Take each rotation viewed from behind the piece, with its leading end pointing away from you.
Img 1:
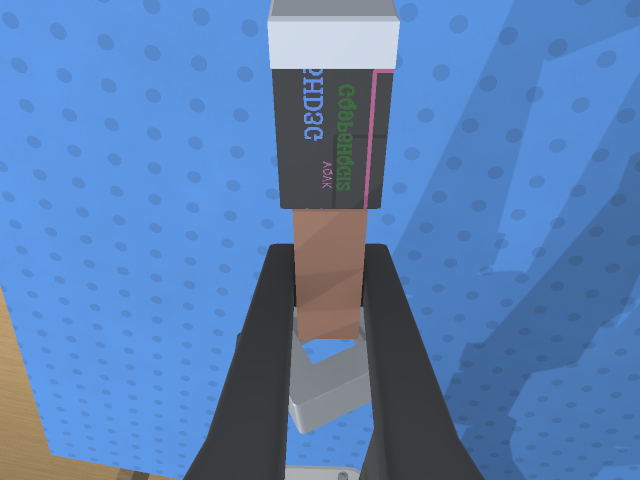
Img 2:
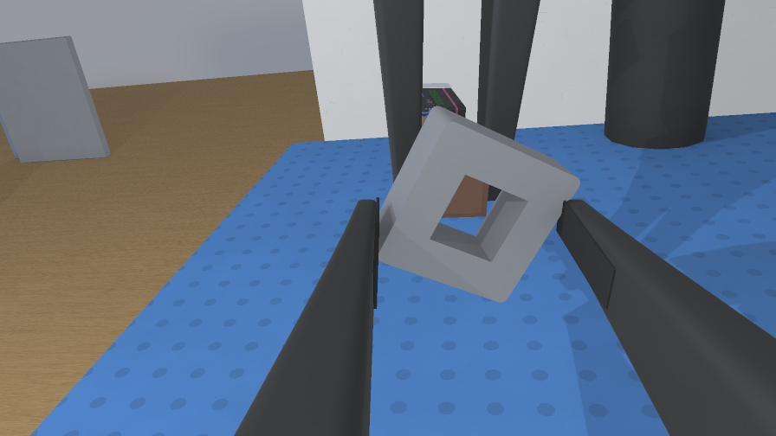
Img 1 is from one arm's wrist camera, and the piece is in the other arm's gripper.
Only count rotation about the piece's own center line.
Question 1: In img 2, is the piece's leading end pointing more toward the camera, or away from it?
away
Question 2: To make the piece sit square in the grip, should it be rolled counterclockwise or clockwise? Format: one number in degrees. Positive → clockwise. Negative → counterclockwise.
-26
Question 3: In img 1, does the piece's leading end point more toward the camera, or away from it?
toward
